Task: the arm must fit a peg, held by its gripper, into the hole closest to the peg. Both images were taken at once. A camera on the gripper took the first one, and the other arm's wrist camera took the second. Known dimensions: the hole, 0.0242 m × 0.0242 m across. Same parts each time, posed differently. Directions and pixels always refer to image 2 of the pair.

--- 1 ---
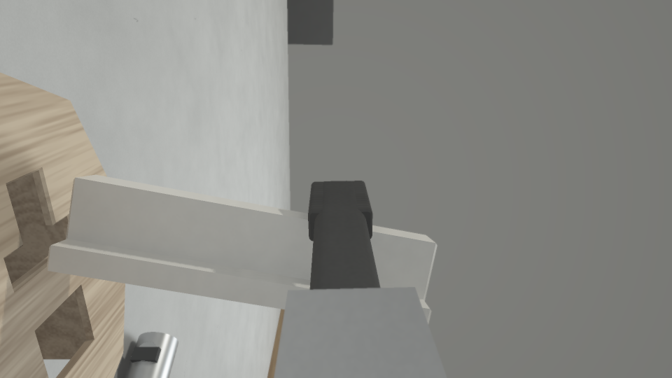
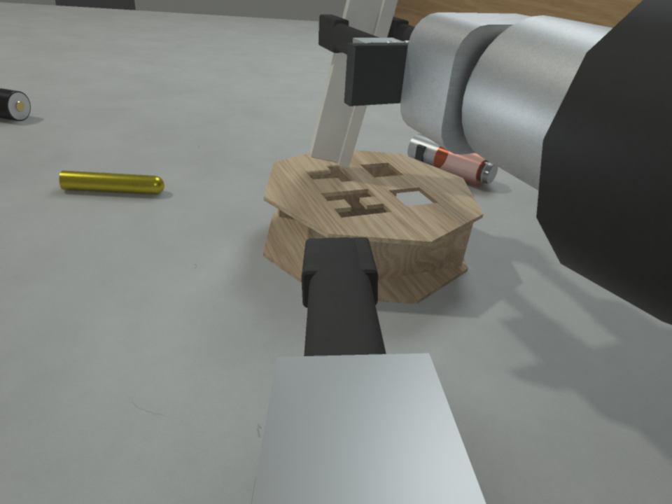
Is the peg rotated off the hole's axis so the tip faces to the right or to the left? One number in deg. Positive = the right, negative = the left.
-9.9
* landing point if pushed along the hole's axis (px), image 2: x=326, y=171
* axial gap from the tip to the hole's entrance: 8.4 mm

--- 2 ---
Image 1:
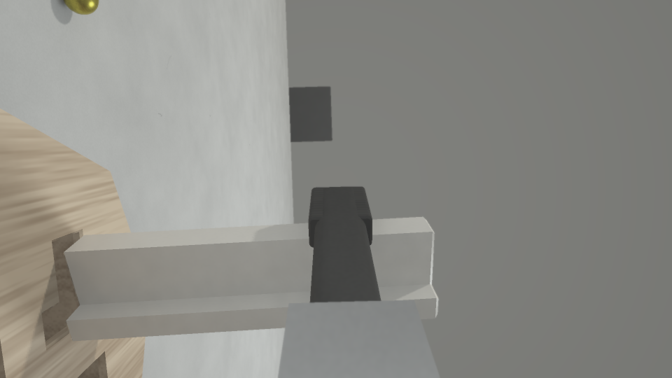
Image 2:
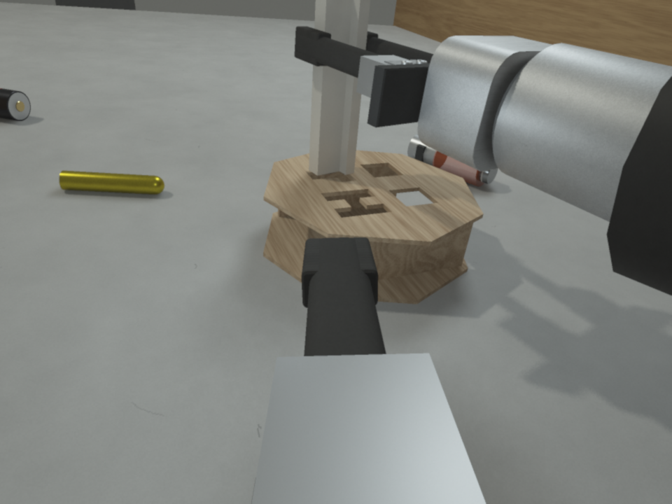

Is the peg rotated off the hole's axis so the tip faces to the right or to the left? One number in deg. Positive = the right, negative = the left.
1.2
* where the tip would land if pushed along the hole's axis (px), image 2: x=328, y=172
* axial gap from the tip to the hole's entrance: 1.0 mm

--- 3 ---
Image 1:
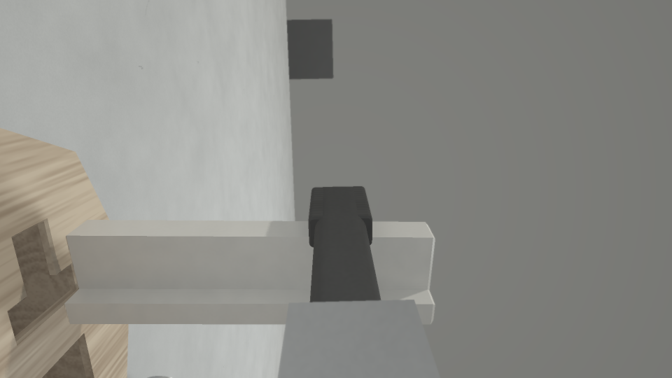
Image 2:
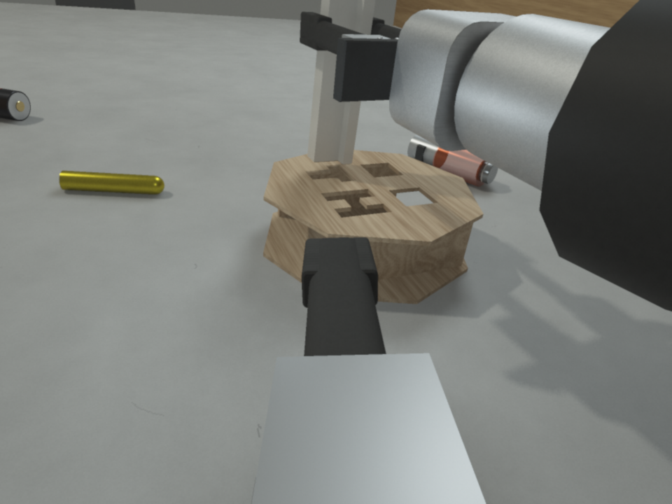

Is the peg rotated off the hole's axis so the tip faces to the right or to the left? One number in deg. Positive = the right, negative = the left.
-1.7
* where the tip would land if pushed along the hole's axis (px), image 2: x=326, y=170
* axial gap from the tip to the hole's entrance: 7.2 mm
